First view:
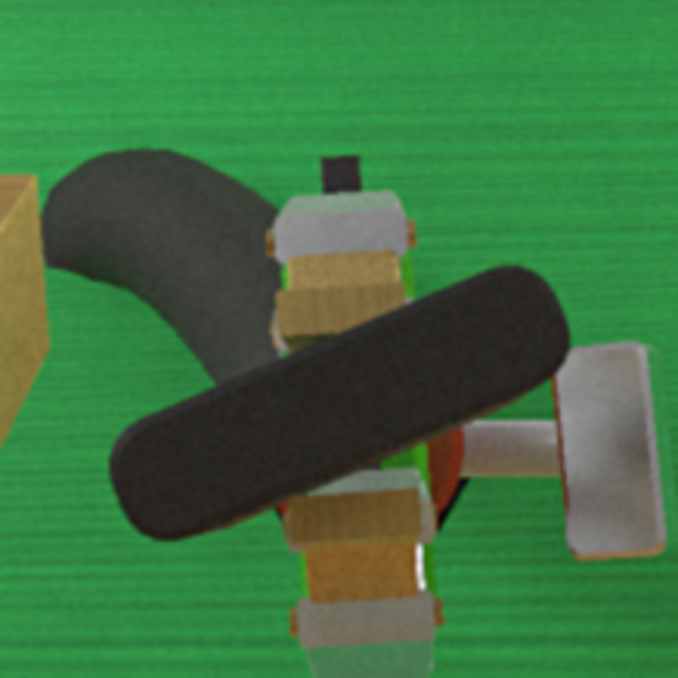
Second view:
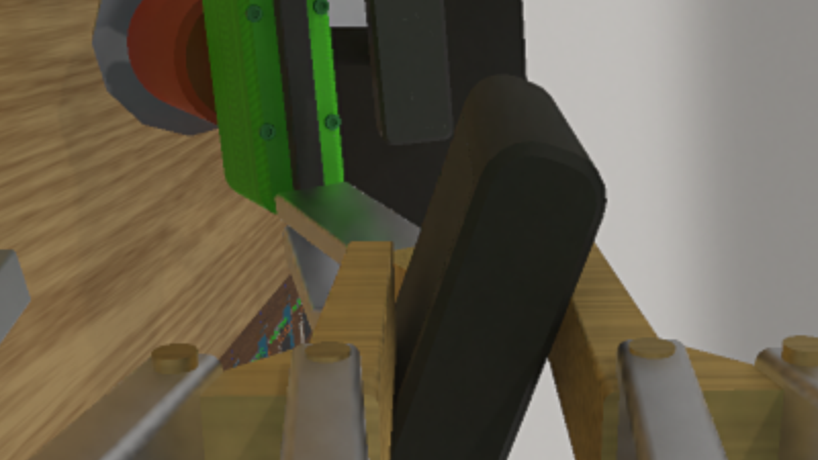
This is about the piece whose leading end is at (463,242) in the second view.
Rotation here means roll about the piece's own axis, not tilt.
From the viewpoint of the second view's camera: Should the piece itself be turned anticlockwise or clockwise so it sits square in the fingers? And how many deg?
19° anticlockwise
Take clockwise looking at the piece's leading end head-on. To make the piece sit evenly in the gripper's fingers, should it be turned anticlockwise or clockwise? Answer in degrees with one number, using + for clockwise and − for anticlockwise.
19
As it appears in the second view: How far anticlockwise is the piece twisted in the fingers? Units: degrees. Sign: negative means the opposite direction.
-19
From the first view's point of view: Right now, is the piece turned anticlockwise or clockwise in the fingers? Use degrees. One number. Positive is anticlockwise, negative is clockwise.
19
